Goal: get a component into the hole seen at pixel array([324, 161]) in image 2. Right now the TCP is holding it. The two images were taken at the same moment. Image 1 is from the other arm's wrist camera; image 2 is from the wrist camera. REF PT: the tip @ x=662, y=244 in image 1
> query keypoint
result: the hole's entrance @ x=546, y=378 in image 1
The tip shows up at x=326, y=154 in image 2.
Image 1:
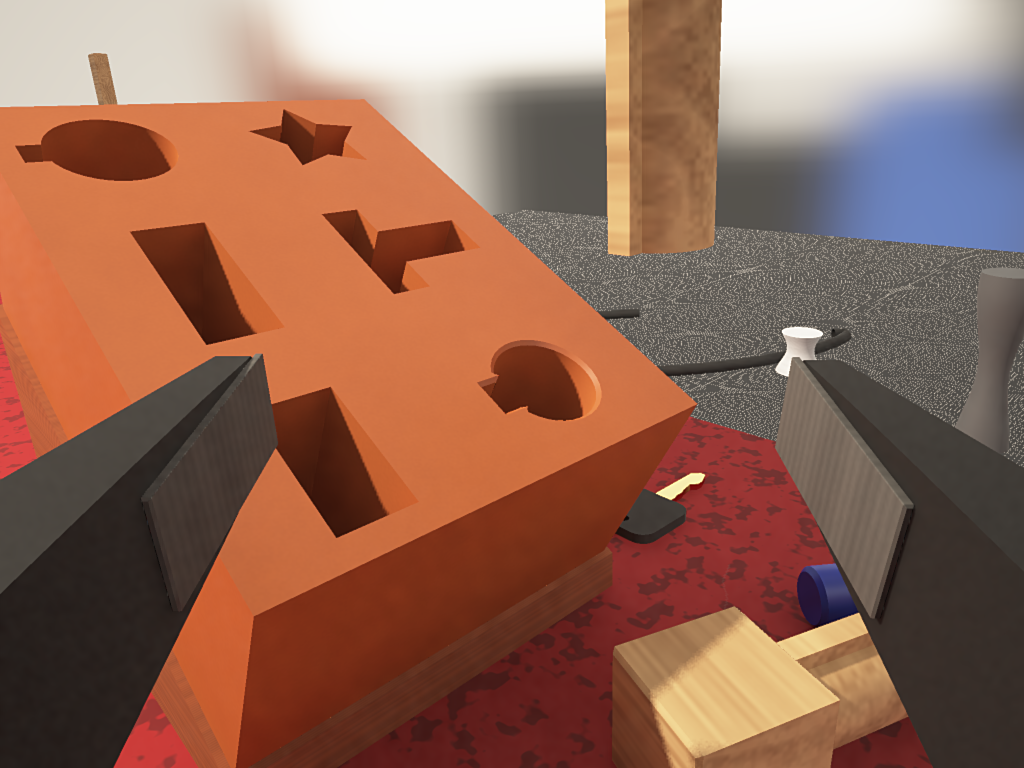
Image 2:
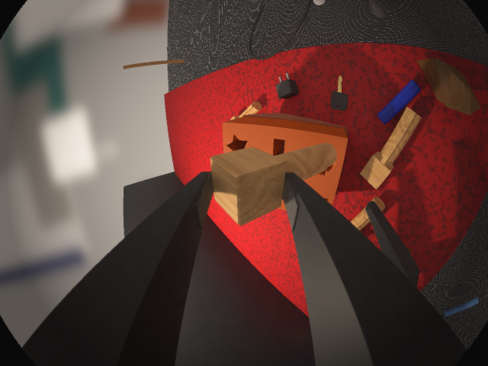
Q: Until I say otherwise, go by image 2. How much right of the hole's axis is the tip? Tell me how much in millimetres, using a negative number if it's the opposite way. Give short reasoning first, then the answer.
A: Tip at x=326, y=154, hole at x=324, y=161
Gap along the axis ≈ 35.7 mm
Pushed straight in, it lands at x=327, y=145
Its miss has a component of 1.7 px right
Scale that way ≈ 0.82 px/mm
Offset = 1.7 / 0.82 = 2.1 mm
Answer: 2.1
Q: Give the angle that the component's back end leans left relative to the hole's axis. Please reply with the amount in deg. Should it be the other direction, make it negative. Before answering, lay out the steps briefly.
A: Tip at x=326, y=154
50 mm back along its center line: x=294, y=166
If it were straight, that would be at x=324, y=175
The difference has a component of 32.2 px left
At about 1.31 px/mm, that's 32.2 / 1.31 = 24.6 mm
Its back end leans asin(24.6 / 50) = 29° that way, so its tip points right
Answer: 29
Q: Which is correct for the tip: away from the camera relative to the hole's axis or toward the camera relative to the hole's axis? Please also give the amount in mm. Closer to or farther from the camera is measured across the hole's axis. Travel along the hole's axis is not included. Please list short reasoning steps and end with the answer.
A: Image 2: tip at x=326, y=154, hole at x=324, y=161
Image 1: tip at x=662, y=244, hole at x=546, y=378
Let g be the gap along the axis, d the offset away from image 2's camera, and s the offset to the right in image 2
s ≈ 2.1 mm
In image 2 it looks -7.5 mm out along the axis: 0.34 g + 0.94 d - 0.01 s = -7.5
In image 1 it looks 38.6 mm out along the axis: 0.78 g - 0.54 d - 0.3 s = 38.6
Solving: g = 35.8 mm, d = -20.9 mm
Answer: 20.9 mm toward
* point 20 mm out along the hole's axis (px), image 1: x=574, y=314
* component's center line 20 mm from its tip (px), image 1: x=663, y=152
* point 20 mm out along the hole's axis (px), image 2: x=323, y=167
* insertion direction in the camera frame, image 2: [0.44, -0.41, 0.80]
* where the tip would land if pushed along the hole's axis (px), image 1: x=605, y=359
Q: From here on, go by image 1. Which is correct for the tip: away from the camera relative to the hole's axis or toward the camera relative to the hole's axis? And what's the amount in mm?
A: 17.6 mm away
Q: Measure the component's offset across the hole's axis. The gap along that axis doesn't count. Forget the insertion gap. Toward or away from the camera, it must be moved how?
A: Toward the camera
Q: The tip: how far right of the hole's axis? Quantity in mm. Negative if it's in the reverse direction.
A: 11.2
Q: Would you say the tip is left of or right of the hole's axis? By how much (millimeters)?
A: 11.2 mm right
